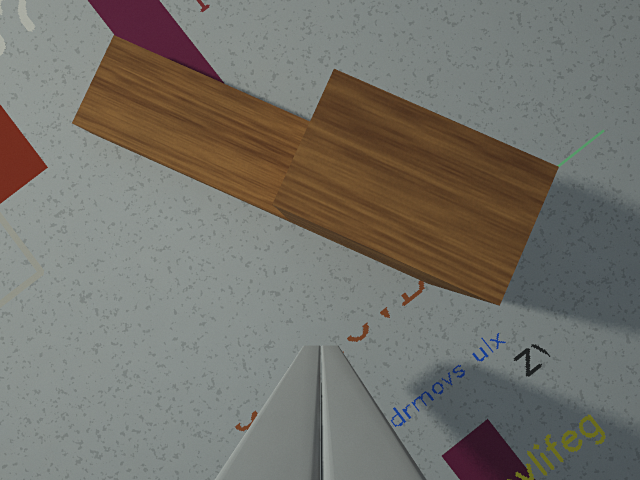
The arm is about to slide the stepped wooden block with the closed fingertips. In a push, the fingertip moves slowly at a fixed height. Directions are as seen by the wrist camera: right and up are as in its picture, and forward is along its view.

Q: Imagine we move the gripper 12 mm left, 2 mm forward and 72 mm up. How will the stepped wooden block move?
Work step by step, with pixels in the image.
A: The push goes from [320, 362] to [284, 146].
In the image, it goes mostly up.
The center of mass is at [339, 182].
The push's line passes left of the center of mass.
Pushing up, left of the center of mass, turns it clockwise.
Answer: It slides, and turns clockwise by about 25° (seen from above).

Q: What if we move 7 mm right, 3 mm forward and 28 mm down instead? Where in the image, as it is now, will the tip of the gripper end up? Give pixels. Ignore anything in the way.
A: [340, 440]

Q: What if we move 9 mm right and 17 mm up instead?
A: [348, 310]

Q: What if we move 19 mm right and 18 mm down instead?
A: [378, 415]
